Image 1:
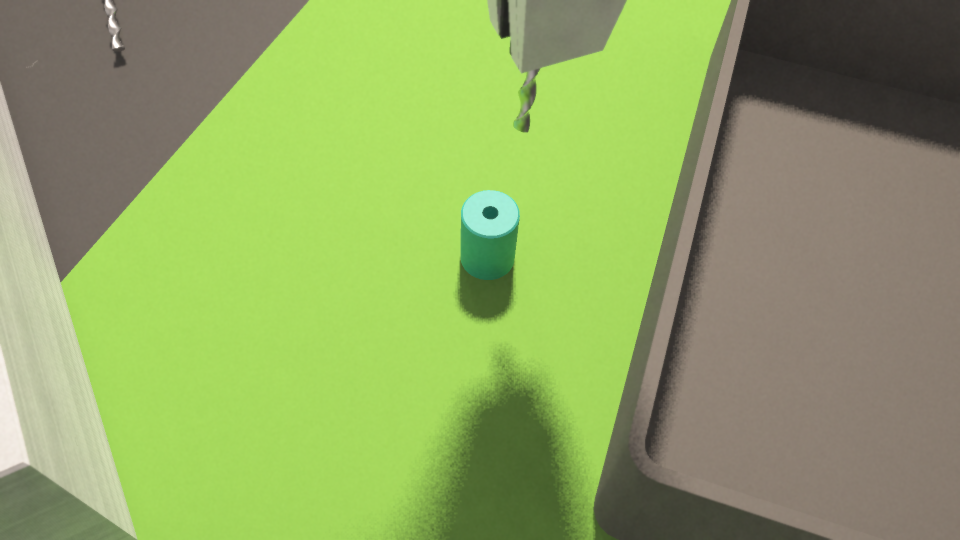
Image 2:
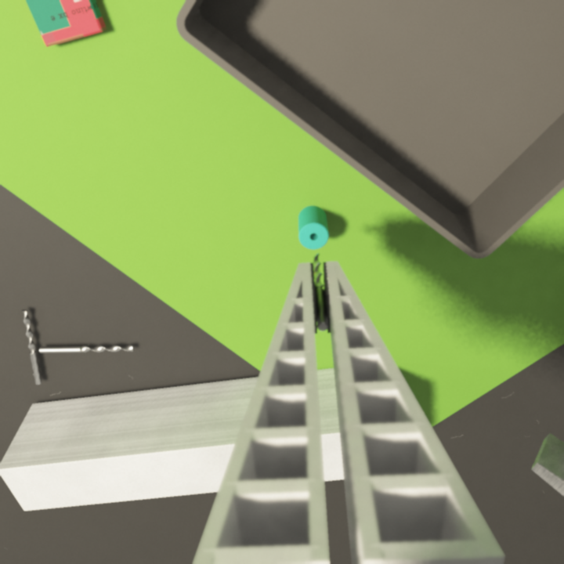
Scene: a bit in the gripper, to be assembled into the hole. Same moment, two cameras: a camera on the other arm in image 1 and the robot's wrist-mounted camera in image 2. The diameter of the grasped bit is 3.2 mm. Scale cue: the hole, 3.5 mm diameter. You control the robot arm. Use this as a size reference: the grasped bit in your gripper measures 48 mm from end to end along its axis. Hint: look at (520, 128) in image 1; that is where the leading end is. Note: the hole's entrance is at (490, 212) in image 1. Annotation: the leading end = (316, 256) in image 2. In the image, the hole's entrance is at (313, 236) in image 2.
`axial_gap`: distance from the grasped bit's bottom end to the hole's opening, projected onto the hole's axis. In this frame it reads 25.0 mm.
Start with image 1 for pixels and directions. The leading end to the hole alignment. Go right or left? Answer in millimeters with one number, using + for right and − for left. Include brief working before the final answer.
Leading end at (520, 128), hole at (490, 212)
Gap along the axis ≈ 25.0 mm
Pushed straight in, it lands at (512, 206)
Its miss has a component of 21.4 px right
Scale that way ≈ 4.71 px/mm
Offset = 21.4 / 4.71 = 4.5 mm
=> -4.5
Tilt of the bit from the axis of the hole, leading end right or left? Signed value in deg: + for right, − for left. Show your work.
Leading end at (520, 128)
10 mm back along its center line: (527, 89)
If it were straight, that would be at (524, 90)
The difference has a component of 3.2 px right
At about 5.68 px/mm, that's 3.2 / 5.68 = 0.6 mm
Its tail end leans asin(0.6 / 10) = 3° that way, so its leading end points left
=> -3
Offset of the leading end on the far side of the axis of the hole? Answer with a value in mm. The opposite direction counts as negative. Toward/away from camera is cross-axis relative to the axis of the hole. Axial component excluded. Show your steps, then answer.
Image 1: leading end at (520, 128), hole at (490, 212)
Image 2: leading end at (316, 256), hole at (313, 236)
Let g be the gap along the axis, d the offset away from image 1's camera, and s the offset to the right in image 1
s ≈ 4.5 mm
In image 1 it looks 16.0 mm out along the axis: 0.58 g + 0.81 d - 0.02 s = 16.0
In image 2 it looks 7.3 mm out along the axis: 0.47 g - 0.42 d - 0.78 s = 7.3
Solving: g = 24.9 mm, d = 2.1 mm
=> 2.1
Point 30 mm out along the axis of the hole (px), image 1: (496, 115)
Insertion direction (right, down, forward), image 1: [-0.03, 0.52, 0.85]
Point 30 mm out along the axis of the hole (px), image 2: (316, 274)
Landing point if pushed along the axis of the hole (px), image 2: (314, 226)
